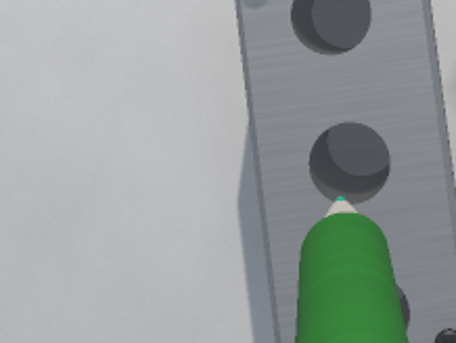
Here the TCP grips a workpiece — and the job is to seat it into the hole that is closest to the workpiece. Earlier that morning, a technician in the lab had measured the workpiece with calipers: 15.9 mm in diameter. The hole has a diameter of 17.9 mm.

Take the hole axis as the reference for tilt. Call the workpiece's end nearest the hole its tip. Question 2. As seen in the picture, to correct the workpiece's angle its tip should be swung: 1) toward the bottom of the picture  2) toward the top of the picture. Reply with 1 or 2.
1
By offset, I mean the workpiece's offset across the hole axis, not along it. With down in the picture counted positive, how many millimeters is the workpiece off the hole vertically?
7 mm
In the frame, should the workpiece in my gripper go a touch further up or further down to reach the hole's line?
up
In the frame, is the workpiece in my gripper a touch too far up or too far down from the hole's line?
down
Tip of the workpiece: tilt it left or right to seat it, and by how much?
Right by 7°
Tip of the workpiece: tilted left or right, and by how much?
Left by 7°
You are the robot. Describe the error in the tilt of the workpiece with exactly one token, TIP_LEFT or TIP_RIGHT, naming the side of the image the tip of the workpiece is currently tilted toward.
TIP_LEFT
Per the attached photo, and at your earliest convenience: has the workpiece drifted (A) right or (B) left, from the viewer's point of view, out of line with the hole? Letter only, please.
B
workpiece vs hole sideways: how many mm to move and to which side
2 mm, right
